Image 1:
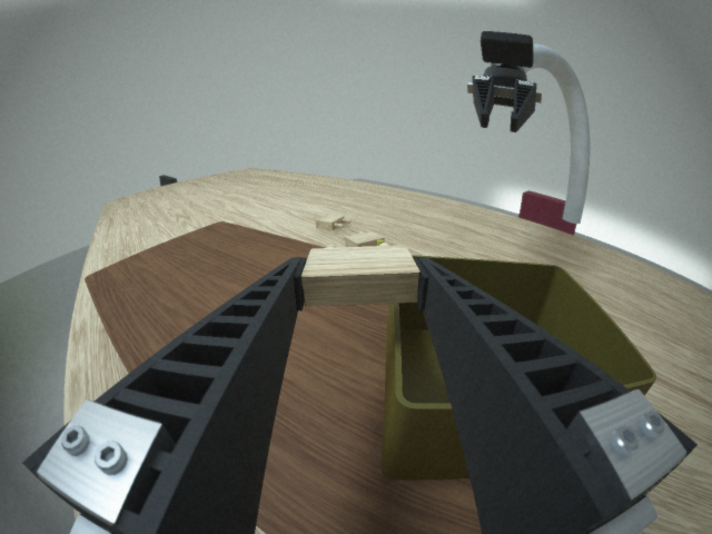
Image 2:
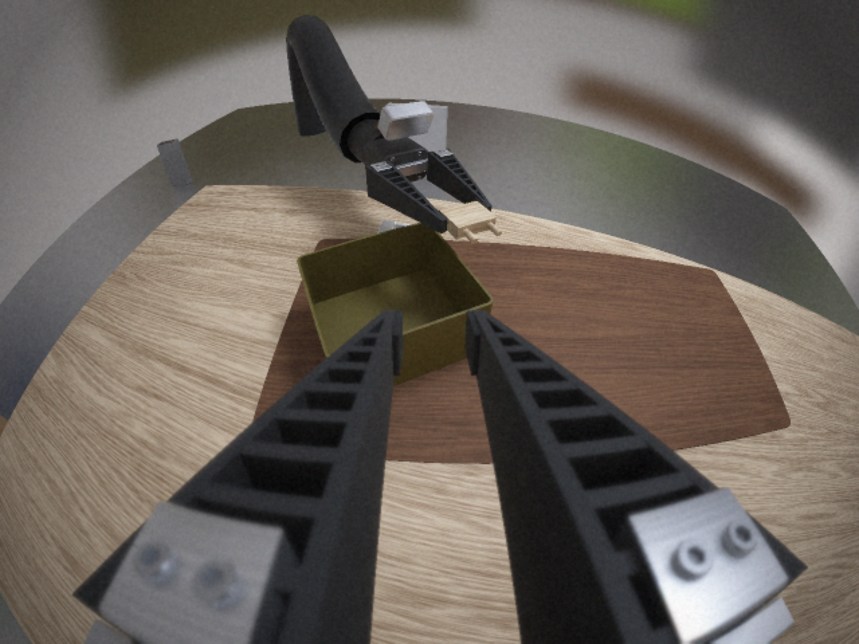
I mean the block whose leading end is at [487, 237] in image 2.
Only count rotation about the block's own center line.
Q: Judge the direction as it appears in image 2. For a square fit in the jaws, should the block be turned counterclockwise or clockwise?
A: Counterclockwise
